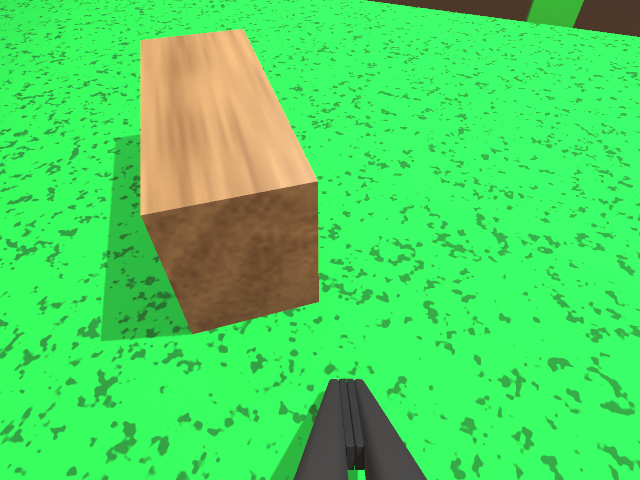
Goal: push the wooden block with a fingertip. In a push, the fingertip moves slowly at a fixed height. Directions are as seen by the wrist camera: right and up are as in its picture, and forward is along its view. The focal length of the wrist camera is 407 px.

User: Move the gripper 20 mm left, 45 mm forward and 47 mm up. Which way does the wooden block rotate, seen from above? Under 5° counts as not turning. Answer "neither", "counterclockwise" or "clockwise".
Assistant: counterclockwise

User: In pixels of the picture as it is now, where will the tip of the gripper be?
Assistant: [295, 246]

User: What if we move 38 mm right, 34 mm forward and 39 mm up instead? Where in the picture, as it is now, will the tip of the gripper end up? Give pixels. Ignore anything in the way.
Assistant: [432, 265]

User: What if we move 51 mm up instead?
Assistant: [346, 235]

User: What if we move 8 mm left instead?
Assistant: [321, 387]
